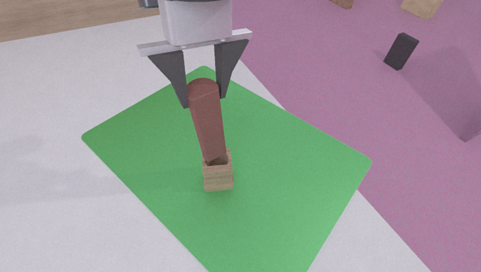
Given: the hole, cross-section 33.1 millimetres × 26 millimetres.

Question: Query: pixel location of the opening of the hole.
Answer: [216, 159]
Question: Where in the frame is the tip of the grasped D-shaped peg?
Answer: [214, 152]
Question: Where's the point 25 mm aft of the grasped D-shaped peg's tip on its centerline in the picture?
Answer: [212, 142]
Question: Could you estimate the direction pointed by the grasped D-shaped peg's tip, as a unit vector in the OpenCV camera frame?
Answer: [0.02, 0.56, 0.83]
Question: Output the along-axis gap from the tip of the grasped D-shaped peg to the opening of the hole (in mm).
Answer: 17.7 mm
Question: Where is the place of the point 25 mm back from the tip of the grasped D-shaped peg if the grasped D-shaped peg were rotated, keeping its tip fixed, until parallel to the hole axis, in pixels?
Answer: [213, 141]
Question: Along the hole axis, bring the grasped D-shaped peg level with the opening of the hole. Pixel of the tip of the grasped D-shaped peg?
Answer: [215, 159]
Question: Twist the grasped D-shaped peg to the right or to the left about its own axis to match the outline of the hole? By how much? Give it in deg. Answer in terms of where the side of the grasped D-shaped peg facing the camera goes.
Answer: left, 22°
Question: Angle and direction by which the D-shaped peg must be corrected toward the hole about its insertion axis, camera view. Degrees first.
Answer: 22° clockwise
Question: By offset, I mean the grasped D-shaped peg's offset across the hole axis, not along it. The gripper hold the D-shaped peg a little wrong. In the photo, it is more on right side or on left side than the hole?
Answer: Left side
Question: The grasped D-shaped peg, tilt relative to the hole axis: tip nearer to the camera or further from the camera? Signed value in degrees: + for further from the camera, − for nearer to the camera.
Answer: 5
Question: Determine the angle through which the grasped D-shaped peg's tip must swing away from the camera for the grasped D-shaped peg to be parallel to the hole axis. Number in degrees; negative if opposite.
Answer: -5
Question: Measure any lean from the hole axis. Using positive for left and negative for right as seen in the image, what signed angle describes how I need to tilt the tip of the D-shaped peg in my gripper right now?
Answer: 4°
